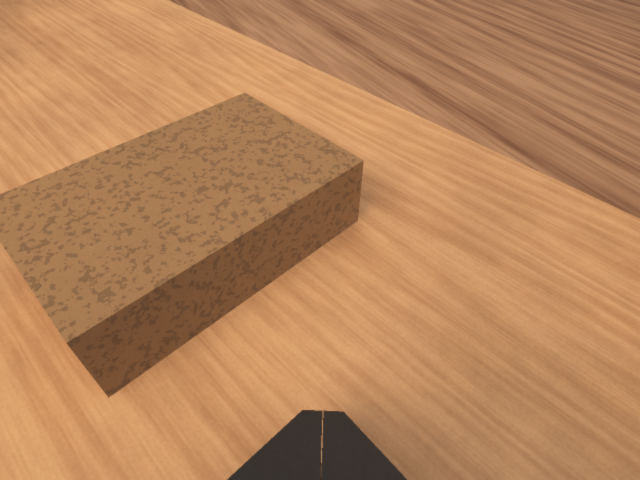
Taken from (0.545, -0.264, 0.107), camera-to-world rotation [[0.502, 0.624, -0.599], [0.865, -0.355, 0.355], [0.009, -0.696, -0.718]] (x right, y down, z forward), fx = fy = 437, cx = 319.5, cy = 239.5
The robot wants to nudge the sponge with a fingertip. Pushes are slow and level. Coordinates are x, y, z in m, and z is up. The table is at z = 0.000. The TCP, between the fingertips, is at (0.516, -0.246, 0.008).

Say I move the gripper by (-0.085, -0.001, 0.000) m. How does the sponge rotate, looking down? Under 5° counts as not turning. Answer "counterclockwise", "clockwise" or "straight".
straight

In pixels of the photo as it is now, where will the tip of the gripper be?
(189, 214)

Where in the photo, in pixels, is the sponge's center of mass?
(190, 213)

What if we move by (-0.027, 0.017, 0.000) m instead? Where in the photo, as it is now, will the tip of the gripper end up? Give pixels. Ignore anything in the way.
(327, 320)

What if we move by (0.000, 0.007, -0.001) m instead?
(350, 428)

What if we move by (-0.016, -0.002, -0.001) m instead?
(278, 388)

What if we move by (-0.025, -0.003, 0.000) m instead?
(263, 359)
